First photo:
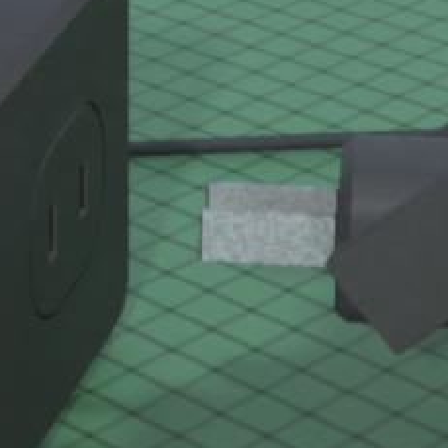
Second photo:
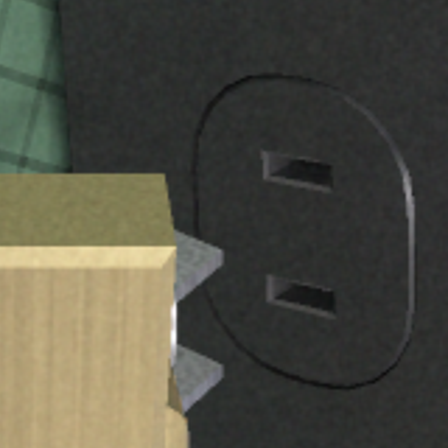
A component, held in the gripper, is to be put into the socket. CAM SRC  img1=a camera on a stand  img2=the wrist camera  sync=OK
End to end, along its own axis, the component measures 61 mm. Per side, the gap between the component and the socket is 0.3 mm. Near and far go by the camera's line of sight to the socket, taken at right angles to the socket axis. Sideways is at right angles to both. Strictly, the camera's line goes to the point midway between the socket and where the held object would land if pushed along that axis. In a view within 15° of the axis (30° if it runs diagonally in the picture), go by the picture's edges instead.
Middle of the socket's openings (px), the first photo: (68, 210)
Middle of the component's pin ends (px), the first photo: (202, 220)
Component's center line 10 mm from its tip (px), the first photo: (283, 224)
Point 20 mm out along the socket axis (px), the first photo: (220, 230)
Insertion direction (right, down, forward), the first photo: [-0.91, -0.13, 0.38]
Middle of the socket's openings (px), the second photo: (299, 234)
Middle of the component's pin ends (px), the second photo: (195, 300)
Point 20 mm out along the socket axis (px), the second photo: (169, 306)
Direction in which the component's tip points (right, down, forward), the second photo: [0.65, -0.49, 0.58]
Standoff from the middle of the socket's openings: 17.7 mm
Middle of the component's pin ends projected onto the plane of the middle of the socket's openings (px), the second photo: (308, 237)
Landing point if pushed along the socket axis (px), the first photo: (68, 202)

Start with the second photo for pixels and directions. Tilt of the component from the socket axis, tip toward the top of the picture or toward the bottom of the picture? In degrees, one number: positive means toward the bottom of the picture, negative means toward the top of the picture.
-9

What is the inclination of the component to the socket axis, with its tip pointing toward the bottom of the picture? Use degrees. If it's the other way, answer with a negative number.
-9

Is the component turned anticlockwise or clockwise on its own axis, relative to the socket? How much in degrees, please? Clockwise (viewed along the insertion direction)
Clockwise, 11 deg

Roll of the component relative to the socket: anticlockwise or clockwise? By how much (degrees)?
Clockwise, 11 deg

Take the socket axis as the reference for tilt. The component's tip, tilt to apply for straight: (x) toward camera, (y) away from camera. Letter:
y
